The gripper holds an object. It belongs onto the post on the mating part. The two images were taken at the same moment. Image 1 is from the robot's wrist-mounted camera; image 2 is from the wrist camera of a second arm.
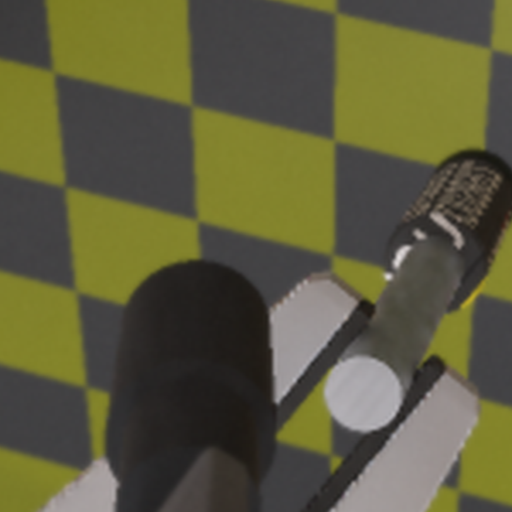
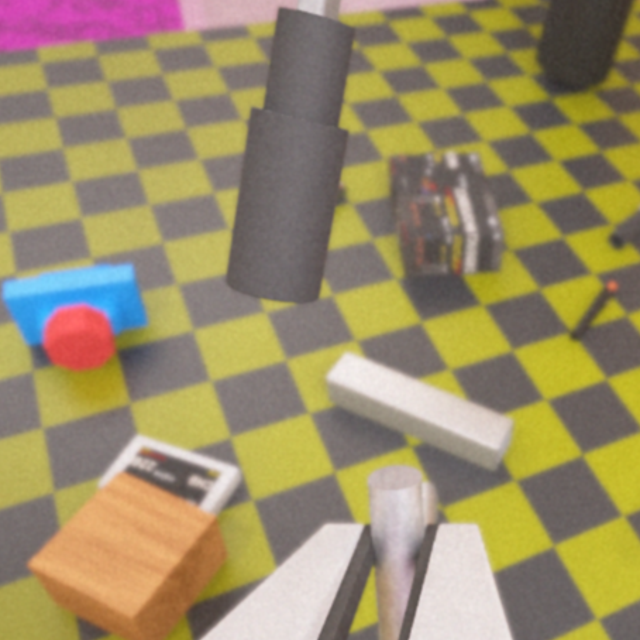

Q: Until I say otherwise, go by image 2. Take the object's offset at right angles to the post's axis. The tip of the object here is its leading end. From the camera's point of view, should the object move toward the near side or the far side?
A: Toward the near side.
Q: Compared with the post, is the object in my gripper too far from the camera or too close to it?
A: It's too far from the camera.
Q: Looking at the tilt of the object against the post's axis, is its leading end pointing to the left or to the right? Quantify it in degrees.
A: 14° left
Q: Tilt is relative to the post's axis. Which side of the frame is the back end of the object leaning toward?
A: Right
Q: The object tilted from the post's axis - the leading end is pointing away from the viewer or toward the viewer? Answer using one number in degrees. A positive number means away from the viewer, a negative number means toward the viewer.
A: -1
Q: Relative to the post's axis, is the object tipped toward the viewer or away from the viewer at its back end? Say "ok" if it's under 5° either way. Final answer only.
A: ok
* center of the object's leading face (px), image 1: (196, 329)
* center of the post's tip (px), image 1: (362, 394)
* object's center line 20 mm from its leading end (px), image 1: (192, 417)
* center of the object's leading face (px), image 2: (272, 290)
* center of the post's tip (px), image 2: (395, 477)
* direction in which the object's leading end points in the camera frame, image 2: [-0.24, 0.94, 0.25]
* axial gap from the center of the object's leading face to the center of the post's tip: 27.4 mm
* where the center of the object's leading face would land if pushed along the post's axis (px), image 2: (291, 463)
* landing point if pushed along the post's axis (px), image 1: (262, 258)
